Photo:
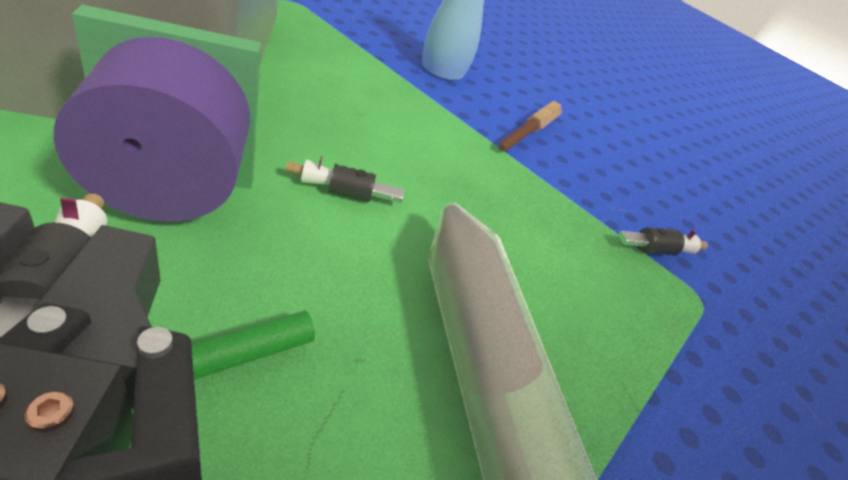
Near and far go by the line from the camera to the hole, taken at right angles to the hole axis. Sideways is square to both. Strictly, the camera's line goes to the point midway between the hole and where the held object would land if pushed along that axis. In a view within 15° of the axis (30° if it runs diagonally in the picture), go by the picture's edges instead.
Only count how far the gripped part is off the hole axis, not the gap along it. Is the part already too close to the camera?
Yes
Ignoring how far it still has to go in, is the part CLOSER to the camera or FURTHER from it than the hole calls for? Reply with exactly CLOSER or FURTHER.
CLOSER
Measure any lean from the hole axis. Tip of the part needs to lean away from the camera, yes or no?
No
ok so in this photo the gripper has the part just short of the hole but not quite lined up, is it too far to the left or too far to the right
too far to the left
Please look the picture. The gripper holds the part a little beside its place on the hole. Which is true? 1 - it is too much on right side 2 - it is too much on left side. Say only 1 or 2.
2
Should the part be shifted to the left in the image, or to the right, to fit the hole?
It should be shifted to the right.
